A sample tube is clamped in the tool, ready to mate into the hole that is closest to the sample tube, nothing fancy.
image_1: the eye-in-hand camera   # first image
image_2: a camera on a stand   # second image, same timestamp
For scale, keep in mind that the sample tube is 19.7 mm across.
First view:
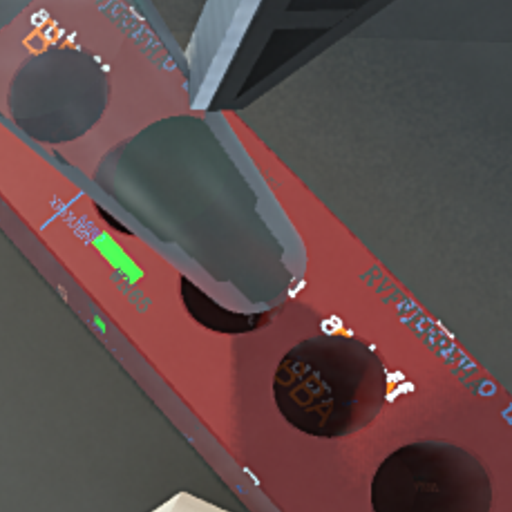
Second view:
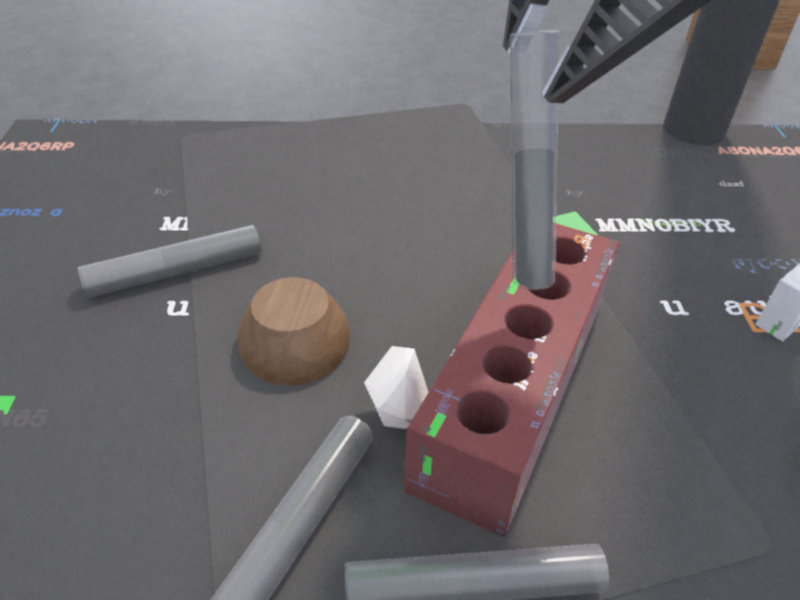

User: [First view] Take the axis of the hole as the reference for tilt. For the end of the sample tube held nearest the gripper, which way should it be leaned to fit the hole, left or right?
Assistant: right
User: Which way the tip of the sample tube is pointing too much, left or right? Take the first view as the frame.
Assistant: It points too much to the right.
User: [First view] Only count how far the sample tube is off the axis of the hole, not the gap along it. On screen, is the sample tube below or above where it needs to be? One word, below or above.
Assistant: below
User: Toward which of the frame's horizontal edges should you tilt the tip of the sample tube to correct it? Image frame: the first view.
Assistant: Toward the top edge
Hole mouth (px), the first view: [234, 283]
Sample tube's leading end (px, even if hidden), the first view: [254, 266]
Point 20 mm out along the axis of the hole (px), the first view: [248, 263]
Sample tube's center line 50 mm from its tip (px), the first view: [189, 194]
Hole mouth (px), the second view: [528, 321]
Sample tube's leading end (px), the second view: [533, 282]
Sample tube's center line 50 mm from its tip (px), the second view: [534, 178]
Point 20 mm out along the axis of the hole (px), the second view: [535, 292]
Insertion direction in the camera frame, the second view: [-0.02, 0.72, 0.70]
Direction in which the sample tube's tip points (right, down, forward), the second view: [0.08, 0.90, 0.43]
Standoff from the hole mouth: 27.0 mm
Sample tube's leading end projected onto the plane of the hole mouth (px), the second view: [525, 322]
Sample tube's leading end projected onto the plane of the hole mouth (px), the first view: [234, 292]
